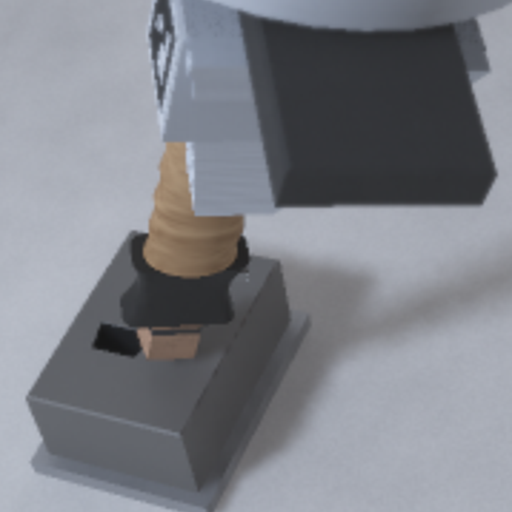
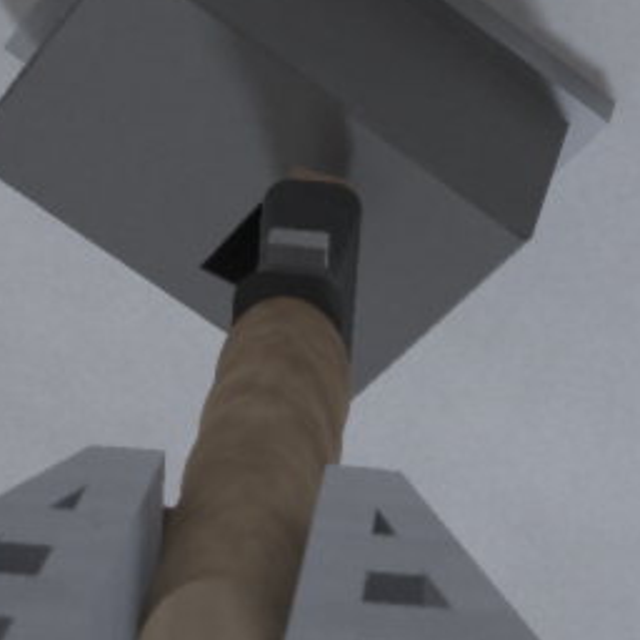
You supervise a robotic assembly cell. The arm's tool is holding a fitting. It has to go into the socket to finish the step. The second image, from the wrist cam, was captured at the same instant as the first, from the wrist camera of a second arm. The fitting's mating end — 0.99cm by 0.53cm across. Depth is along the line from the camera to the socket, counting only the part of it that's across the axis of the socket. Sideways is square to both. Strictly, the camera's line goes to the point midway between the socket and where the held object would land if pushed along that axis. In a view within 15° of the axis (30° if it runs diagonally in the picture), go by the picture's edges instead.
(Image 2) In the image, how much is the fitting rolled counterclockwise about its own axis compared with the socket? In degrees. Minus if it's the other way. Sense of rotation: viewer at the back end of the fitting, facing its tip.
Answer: 33
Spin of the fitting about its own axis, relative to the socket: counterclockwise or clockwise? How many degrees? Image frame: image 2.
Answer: 33 degrees counterclockwise
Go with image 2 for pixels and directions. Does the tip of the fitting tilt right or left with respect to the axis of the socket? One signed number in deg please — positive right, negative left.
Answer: -5
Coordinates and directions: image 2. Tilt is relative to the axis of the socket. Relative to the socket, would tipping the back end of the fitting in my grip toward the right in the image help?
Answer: No
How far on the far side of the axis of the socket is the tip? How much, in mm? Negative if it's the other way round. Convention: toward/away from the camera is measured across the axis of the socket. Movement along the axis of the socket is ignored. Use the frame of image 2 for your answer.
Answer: -10.0
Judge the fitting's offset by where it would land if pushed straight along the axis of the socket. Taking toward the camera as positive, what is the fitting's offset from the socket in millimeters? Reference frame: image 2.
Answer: 10.0 mm
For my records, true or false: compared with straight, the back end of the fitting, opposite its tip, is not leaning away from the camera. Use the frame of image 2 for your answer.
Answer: True
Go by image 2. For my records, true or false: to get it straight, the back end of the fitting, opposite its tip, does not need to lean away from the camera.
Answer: False
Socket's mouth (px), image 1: (120, 340)
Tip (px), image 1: (168, 346)
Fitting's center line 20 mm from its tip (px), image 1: (184, 277)
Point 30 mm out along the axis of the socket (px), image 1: (80, 216)
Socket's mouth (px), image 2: (256, 254)
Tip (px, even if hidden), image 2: (322, 222)
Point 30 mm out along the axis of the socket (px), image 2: (122, 522)
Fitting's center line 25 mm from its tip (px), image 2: (286, 376)
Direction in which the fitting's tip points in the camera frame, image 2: [-0.02, -0.34, 0.94]
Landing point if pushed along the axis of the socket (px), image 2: (334, 197)
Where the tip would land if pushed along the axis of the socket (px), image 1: (172, 359)
